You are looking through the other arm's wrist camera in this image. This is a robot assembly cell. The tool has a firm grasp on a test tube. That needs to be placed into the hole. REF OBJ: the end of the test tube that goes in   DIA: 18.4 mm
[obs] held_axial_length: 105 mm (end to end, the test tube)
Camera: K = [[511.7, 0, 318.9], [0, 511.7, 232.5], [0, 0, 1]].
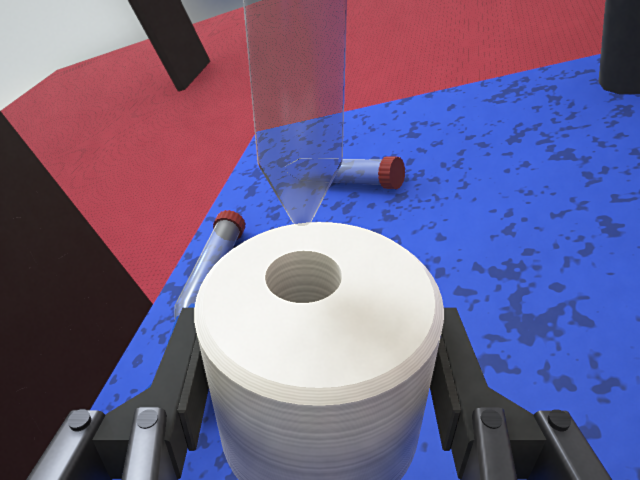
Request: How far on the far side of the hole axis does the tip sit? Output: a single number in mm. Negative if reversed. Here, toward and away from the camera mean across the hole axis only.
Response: 0
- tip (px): [301, 220]
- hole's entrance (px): [303, 275]
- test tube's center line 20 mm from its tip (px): [299, 144]
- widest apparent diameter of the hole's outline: 77 px
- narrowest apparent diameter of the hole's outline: 52 px
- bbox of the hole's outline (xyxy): [265, 250, 341, 303]
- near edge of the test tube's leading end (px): [302, 226]
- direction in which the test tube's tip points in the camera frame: [0.00, 0.79, 0.61]
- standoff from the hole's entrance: 18 mm
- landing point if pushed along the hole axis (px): [303, 275]
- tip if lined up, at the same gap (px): [301, 220]
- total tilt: 0°
